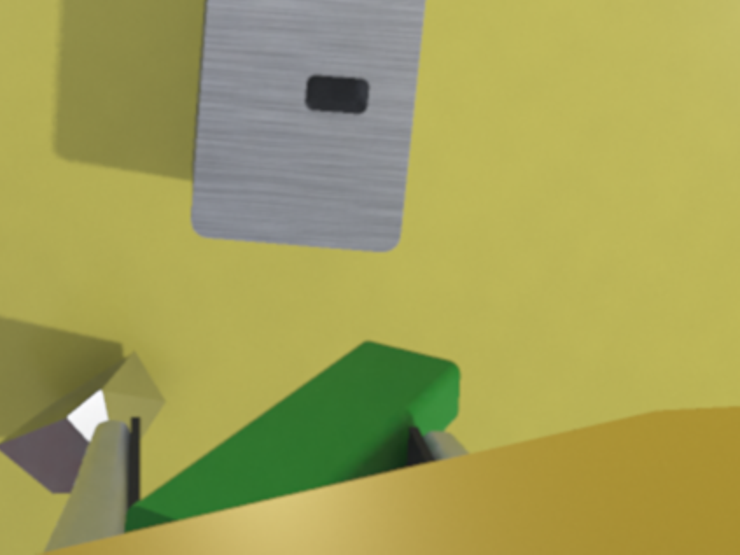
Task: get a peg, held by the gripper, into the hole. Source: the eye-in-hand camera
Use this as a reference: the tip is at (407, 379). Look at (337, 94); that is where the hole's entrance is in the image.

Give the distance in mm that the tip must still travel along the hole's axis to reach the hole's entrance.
85.8 mm
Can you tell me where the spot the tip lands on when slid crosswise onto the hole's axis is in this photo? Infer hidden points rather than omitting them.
(460, 422)
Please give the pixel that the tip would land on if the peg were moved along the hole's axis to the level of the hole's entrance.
(309, 71)
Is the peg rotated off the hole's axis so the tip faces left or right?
Right
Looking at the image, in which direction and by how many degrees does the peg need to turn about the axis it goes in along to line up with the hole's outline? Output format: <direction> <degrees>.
clockwise 4
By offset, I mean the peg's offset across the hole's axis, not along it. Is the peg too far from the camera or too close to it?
Too close to the camera, by 5.2 mm.
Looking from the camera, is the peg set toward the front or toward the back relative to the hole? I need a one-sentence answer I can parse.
It is set toward the front.
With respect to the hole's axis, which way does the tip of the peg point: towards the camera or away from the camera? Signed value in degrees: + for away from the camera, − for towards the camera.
+23
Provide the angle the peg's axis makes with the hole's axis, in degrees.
32
